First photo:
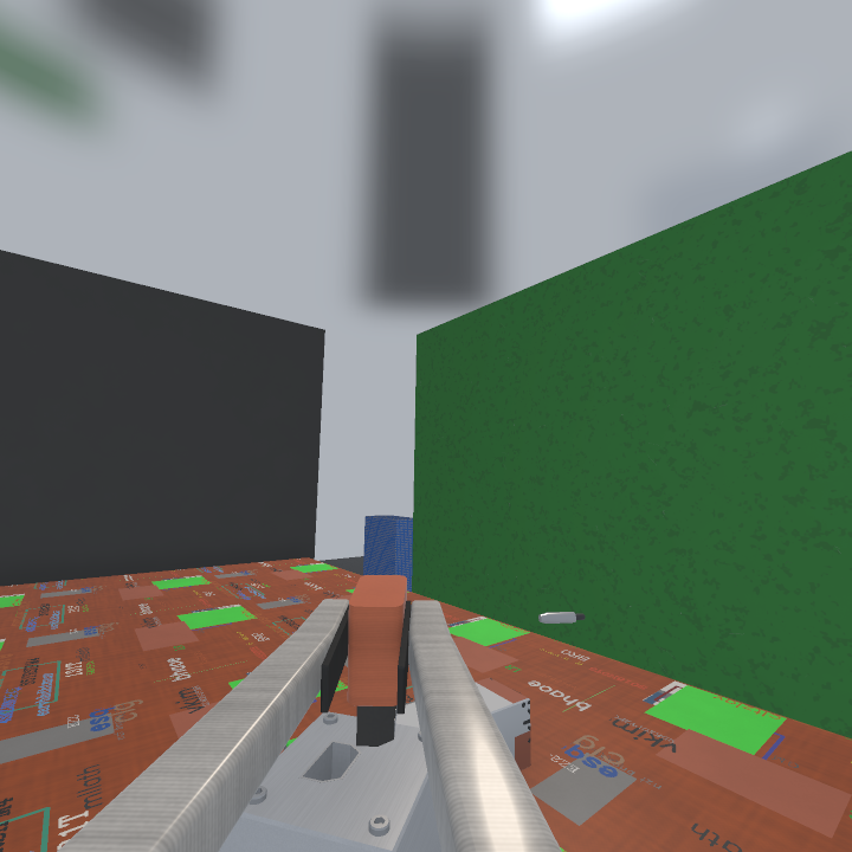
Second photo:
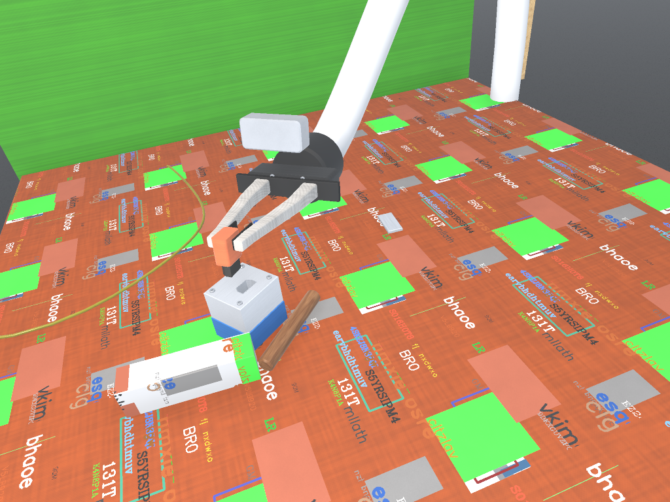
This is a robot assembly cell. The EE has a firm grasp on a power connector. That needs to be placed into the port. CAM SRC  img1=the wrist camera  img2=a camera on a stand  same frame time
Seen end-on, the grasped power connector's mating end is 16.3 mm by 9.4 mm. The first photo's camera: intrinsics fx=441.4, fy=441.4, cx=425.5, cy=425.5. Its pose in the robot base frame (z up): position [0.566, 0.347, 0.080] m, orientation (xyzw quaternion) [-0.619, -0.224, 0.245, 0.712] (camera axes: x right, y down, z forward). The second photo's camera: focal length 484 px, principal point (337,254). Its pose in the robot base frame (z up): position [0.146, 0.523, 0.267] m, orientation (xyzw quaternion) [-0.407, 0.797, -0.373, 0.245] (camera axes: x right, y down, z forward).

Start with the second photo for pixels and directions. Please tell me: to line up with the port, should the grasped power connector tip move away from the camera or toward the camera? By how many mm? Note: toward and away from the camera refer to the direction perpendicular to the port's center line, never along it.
9.8 mm toward
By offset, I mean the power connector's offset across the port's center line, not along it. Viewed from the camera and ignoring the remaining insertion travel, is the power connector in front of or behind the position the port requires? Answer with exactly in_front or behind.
behind
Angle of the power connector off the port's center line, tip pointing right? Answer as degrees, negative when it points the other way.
-5
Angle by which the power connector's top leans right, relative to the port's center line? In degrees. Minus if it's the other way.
5
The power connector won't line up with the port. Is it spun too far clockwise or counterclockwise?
It's spun 16° too far counterclockwise.
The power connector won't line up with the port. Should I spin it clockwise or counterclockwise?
Spin it 16° clockwise.
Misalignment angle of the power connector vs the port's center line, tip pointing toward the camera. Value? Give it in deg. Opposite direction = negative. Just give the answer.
6
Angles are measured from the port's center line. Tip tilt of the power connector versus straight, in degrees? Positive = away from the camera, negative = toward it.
-6°
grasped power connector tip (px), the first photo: (378,725)
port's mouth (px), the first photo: (334,761)
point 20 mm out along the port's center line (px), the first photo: (337,684)
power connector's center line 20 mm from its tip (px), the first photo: (379,651)
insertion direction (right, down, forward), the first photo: [-0.02, 0.99, -0.13]
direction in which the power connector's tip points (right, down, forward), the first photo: [-0.01, 1.00, 0.00]
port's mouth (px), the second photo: (245,286)
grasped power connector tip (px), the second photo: (231,271)
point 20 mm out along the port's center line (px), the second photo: (240,267)
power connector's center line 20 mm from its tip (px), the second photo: (228,251)
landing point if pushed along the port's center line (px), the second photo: (234,281)
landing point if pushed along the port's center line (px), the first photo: (377,769)
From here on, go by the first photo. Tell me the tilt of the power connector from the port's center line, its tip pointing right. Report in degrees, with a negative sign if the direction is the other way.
1
